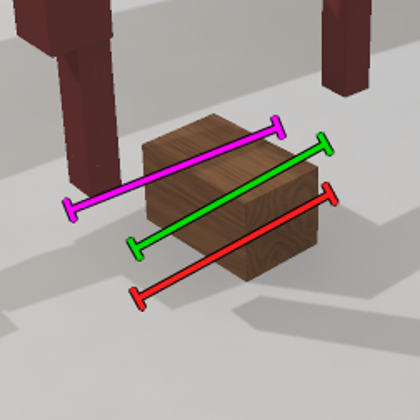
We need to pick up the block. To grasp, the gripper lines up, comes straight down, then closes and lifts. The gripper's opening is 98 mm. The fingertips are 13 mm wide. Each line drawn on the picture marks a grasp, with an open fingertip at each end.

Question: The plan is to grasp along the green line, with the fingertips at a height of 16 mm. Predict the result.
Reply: It's held firmly, and lifts cleanly.
